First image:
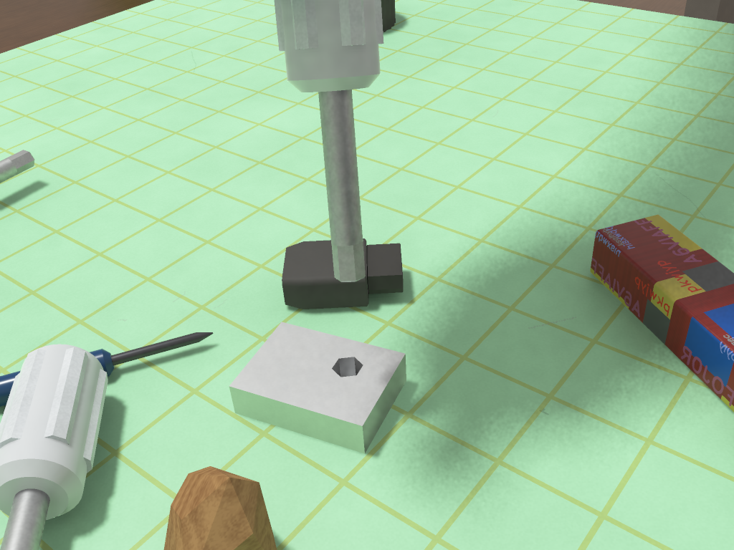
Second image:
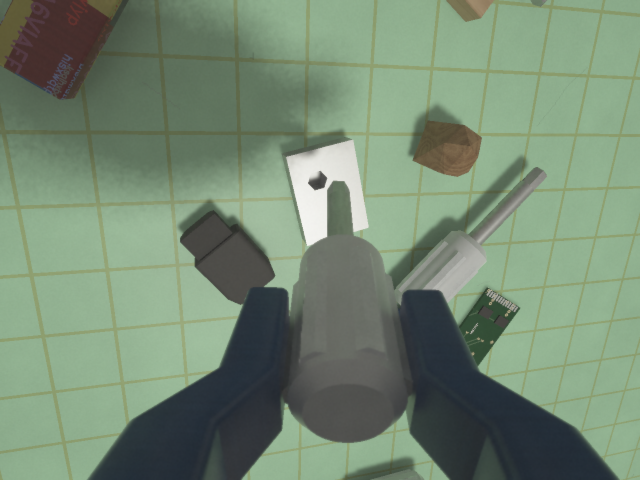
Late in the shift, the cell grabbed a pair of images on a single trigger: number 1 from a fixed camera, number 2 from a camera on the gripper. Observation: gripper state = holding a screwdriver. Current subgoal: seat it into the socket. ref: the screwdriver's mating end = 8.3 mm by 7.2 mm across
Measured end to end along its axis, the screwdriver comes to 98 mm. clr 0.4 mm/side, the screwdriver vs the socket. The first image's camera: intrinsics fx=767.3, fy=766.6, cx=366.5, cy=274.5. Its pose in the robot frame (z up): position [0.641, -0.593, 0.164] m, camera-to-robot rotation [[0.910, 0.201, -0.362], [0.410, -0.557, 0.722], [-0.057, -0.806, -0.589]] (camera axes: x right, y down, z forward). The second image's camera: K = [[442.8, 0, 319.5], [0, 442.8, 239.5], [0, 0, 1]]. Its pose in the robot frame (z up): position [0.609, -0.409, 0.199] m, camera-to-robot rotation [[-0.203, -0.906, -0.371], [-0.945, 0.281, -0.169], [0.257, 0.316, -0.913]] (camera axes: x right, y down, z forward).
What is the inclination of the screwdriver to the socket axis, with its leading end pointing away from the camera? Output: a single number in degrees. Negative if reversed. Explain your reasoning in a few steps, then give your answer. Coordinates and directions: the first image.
If it were straight, the screwdriver would be seen about 54° from end-on
It's seen about 74° from end-on
Its back end leans 74 - 54 = 20° away from the camera, so its leading end points towards the camera
Answer: -20
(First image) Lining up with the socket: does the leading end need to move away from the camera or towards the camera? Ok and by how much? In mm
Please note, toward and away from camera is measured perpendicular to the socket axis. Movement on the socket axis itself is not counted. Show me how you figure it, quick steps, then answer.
The first image: leading end at (350, 278), socket at (347, 366)
The second image: leading end at (338, 189), socket at (317, 180)
Let g be the gap along the axis, d the offset away from the first image's camera, and s the offset to the right in the first image
s ≈ 2.9 mm
In the first image it looks 23.0 mm out along the axis: 0.73 g + 0.68 d - 0.01 s = 23.0
In the second image it looks -2.2 mm across the axis (down is positive): 0.98 d - 0.18 s = -2.2
Solving: g = 33.1 mm, d = -1.7 mm
Answer: 1.7 mm away
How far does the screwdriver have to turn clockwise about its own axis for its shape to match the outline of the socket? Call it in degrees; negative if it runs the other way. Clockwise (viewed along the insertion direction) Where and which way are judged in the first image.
-11
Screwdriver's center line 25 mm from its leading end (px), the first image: (342, 185)
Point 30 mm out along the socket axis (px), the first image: (339, 284)
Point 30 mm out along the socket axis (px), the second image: (337, 196)
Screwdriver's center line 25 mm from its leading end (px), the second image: (339, 222)
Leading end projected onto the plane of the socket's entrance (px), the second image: (316, 173)
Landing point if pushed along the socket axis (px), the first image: (357, 369)
